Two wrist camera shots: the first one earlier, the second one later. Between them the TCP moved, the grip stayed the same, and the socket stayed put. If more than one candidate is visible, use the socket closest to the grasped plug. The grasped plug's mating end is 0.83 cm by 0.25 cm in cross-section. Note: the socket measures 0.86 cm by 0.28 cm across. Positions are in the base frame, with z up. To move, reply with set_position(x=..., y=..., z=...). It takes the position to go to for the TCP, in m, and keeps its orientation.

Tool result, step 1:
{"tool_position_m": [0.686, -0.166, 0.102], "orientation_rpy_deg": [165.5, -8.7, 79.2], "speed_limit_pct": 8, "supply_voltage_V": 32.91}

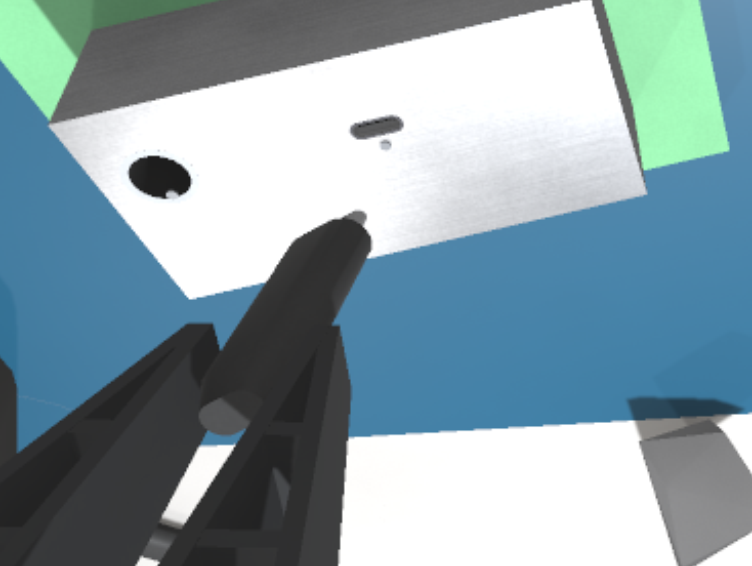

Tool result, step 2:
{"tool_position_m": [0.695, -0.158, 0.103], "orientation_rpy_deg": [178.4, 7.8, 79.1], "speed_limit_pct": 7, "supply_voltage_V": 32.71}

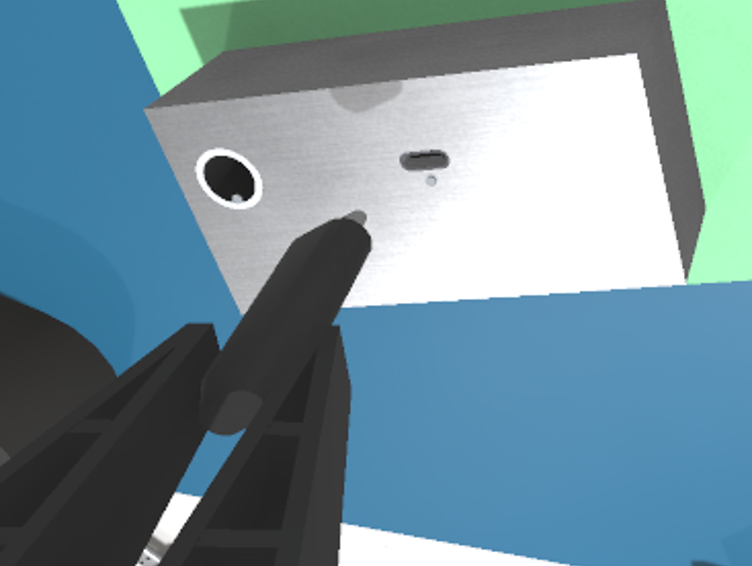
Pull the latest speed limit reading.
7%

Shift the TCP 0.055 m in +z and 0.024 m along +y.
set_position(x=0.695, y=-0.134, z=0.158)

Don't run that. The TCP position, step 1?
[0.686, -0.166, 0.102]
